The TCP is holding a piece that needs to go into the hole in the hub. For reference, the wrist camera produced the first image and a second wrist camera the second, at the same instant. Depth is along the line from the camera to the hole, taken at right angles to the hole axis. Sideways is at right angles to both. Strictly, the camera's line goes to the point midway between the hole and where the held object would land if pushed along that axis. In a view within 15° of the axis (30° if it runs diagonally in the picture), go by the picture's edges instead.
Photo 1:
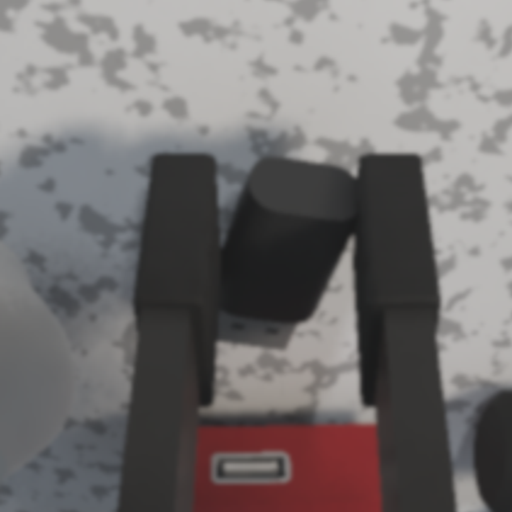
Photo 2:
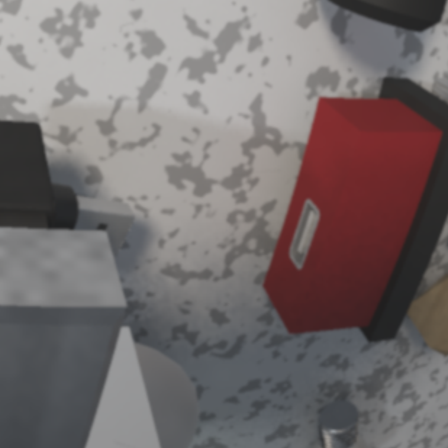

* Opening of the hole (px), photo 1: [250, 468]
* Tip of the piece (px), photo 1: [248, 334]
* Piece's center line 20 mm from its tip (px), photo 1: [275, 265]
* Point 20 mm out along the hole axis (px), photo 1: [249, 404]
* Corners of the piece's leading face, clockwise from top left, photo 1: [211, 316], [286, 327], [286, 351], [209, 341]
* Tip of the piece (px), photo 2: [120, 235]
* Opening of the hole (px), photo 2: [304, 234]
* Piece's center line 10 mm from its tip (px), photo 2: [71, 229]
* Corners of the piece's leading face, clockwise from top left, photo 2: [128, 202], [136, 216], [111, 267], [104, 252]
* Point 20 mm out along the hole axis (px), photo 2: [214, 236]
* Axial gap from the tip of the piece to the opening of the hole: 38.8 mm
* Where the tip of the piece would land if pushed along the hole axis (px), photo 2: [304, 235]
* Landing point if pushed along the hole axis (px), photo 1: [250, 468]

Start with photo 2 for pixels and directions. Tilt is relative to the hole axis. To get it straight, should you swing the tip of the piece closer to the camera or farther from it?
closer

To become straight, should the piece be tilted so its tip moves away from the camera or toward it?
It should be tilted so its tip moves toward the camera.

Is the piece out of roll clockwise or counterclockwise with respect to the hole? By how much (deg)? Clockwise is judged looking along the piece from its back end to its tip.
2.4° clockwise

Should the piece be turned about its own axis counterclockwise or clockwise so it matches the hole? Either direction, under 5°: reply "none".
none

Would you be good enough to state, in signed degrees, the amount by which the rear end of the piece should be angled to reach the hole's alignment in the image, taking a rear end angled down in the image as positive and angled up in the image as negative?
+4.2°

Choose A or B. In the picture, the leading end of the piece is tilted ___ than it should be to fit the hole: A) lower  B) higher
A

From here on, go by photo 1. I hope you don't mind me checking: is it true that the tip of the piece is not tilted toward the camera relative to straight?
Yes
